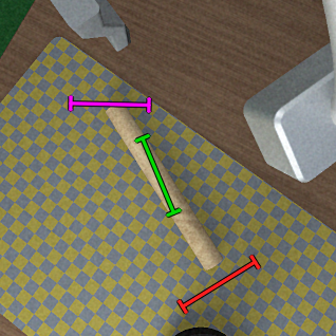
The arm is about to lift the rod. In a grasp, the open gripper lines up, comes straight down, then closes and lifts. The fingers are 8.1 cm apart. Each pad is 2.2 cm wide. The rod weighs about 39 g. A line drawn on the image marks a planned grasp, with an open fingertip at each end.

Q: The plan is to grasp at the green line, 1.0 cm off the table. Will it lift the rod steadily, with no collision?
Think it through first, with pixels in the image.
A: Open fingertips: [142, 138] and [173, 212]
Way in: a finger hits the rod at [134, 139].
Answer: No.
